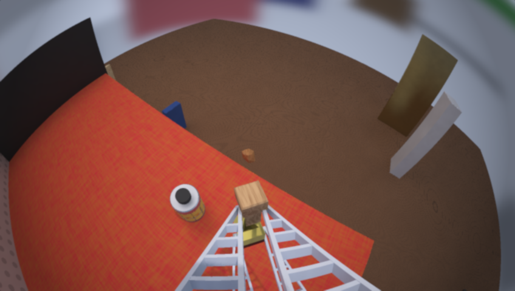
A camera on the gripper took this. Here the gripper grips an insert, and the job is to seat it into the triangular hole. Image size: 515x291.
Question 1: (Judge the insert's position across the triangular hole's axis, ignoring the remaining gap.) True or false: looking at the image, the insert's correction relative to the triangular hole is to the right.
False
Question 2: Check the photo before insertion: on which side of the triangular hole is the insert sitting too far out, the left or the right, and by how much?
The right, 3.4 mm
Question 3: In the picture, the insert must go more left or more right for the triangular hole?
More left
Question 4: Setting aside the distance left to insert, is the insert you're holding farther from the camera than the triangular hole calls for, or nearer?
Farther
